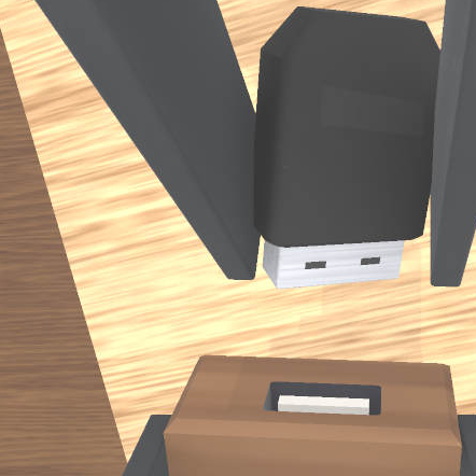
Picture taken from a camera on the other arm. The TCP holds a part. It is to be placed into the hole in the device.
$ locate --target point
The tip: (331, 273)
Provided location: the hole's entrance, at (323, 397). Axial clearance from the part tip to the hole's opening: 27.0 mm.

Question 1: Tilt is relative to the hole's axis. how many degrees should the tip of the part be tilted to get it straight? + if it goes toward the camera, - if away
-1.7°
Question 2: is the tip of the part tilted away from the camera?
no
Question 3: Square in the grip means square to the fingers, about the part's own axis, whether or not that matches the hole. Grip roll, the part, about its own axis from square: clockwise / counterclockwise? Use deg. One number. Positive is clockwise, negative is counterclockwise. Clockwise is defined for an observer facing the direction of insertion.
-28.5
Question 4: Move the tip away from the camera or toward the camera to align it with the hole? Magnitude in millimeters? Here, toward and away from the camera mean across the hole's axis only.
Away, 5.1 mm
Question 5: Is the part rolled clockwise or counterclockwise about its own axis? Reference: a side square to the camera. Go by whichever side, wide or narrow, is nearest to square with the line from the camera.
Counterclockwise
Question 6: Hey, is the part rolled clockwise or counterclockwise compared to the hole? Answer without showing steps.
Counterclockwise
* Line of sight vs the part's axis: 64.7°
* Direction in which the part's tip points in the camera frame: [-0.11, 0.94, 0.32]
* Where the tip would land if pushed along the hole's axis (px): (332, 416)
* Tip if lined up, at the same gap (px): (321, 258)
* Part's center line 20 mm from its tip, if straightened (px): (329, 146)
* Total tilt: 7.1°
